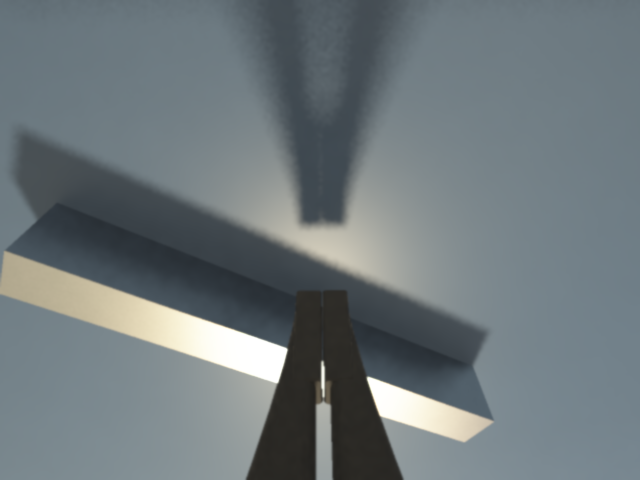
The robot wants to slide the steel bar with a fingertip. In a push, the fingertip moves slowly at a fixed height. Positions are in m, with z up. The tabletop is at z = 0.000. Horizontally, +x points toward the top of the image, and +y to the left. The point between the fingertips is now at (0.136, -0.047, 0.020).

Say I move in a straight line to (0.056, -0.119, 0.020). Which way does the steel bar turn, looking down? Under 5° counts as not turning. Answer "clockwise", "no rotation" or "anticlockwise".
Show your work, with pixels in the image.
The push goes from (322, 302) to (496, 441).
In the image, it goes mostly right.
The center of mass is at (286, 337). Projected to the push's height, it's at (284, 356).
The push's line passes above the center of mass.
Pushing right, above the center of mass, turns it clockwise.
Answer: clockwise

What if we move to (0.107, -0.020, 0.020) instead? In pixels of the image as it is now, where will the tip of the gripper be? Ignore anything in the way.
(238, 363)

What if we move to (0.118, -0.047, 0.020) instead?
(321, 342)
